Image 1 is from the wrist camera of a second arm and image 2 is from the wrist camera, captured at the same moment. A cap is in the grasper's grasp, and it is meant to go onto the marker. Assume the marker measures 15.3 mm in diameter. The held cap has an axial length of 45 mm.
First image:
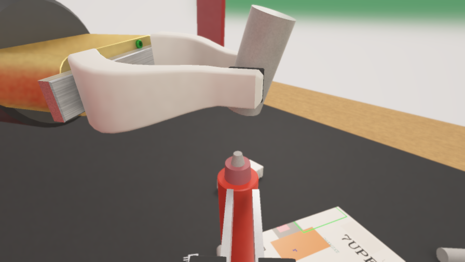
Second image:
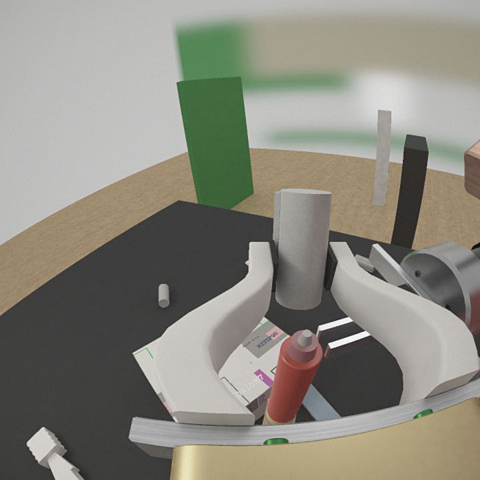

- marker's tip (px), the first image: [237, 153]
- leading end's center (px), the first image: [242, 105]
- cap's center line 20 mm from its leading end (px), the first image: [254, 69]
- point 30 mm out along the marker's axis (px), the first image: [237, 100]
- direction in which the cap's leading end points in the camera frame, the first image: [-0.27, 0.80, 0.54]
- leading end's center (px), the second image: [298, 298]
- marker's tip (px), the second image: [307, 333]
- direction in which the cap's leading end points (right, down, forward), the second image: [-0.01, 0.96, 0.27]
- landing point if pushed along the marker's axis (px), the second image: [290, 333]
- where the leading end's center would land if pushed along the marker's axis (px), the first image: [241, 145]

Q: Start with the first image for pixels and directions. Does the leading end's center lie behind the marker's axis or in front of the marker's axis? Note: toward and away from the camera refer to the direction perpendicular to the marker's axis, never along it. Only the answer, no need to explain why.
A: behind

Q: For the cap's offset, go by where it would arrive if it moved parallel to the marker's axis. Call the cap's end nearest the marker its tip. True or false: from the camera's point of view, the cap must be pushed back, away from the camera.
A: False

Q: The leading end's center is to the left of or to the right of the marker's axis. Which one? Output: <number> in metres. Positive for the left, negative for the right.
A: -0.0023

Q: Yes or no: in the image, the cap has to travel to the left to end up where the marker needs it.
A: Yes

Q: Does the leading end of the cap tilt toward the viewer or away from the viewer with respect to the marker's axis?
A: away

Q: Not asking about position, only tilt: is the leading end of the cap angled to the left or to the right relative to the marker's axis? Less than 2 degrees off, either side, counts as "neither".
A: left

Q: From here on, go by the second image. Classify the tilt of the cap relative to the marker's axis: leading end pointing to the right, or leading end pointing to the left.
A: right

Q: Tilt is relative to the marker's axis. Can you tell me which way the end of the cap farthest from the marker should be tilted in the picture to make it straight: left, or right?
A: Right
